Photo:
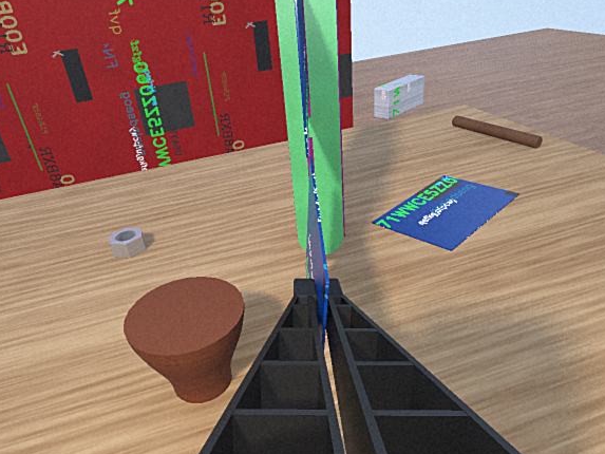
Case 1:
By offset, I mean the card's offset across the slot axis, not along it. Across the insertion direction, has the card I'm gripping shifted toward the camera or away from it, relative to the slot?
It has shifted toward the camera.

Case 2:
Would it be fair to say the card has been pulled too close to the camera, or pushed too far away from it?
pulled

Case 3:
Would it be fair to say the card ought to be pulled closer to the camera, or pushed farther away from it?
pushed

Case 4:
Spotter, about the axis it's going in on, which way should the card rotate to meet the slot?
Counterclockwise

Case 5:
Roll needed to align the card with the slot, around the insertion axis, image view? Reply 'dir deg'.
ccw 6.0

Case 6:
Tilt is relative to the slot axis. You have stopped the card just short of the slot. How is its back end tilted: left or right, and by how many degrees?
Right, 2.5°

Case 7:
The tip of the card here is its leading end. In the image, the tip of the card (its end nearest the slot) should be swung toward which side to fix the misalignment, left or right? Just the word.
right

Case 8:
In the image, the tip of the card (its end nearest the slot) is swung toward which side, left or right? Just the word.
left

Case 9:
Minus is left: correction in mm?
2.1 mm

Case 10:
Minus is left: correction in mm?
2.1 mm

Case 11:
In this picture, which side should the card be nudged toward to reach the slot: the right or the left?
It should be nudged toward the right.
